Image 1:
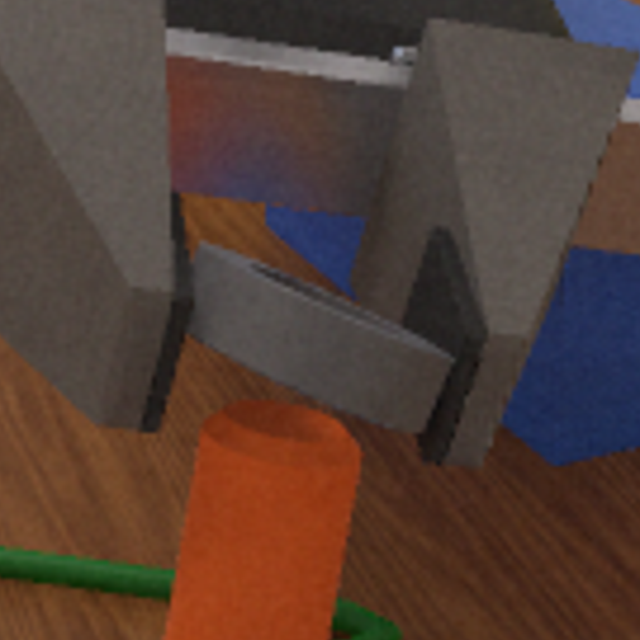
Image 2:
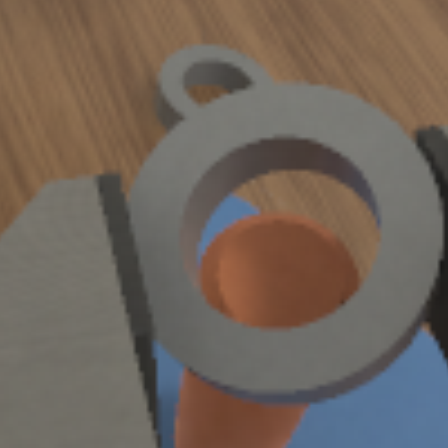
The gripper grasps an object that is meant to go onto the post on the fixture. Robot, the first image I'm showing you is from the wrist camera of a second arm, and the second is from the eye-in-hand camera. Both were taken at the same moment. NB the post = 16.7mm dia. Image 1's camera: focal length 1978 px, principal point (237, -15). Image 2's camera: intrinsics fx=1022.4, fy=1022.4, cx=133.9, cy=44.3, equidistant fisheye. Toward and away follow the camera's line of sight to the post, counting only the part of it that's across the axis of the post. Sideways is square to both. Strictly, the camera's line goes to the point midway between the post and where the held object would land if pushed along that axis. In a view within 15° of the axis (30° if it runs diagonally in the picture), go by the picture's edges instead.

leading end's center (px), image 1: (293, 374)
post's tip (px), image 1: (285, 420)
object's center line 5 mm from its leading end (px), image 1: (313, 329)
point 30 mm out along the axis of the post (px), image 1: (336, 137)
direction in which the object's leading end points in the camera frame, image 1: [-0.41, 0.91, -0.07]
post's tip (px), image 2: (282, 276)
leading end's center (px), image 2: (289, 257)
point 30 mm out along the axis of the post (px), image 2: (333, 110)
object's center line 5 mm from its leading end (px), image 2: (283, 241)
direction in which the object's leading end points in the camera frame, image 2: [0.25, 0.47, 0.85]
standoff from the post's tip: 5 mm
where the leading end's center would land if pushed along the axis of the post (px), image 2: (282, 278)
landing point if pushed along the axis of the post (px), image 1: (284, 420)

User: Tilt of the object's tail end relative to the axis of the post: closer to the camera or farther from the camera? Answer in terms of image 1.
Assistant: farther

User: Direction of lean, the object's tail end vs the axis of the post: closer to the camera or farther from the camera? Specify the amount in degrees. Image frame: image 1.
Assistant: farther, 10 degrees

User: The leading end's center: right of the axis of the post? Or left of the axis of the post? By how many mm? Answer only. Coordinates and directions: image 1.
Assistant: 0 mm

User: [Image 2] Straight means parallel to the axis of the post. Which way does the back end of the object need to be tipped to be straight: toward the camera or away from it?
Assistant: The back end needs to be tipped away from the camera.

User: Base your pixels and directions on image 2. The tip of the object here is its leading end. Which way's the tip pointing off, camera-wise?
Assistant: Away from the camera.
